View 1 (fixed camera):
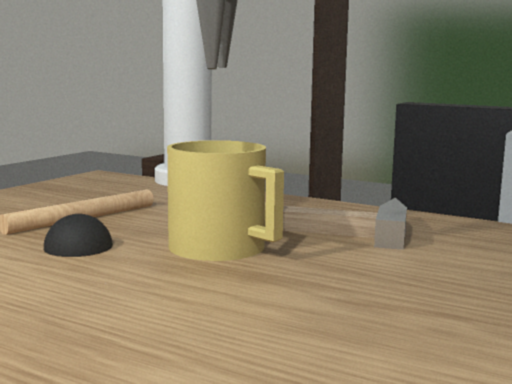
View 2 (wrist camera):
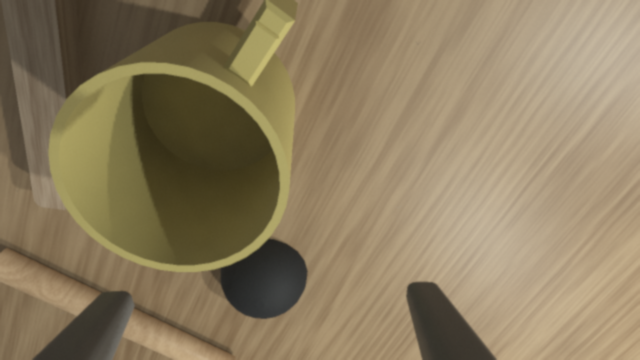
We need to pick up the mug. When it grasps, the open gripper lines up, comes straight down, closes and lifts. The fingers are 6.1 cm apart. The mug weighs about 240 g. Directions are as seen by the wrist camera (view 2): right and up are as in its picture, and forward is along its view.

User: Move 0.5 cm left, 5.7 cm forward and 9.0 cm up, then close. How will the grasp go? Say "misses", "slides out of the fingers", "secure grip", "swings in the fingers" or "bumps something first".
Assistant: slides out of the fingers
